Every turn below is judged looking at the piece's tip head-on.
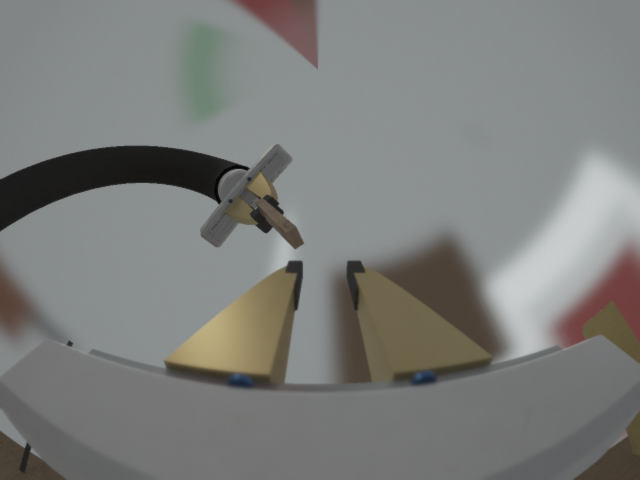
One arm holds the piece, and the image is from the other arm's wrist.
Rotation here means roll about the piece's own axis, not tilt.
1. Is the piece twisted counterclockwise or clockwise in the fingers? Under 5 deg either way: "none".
clockwise
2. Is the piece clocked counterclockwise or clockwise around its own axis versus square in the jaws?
clockwise
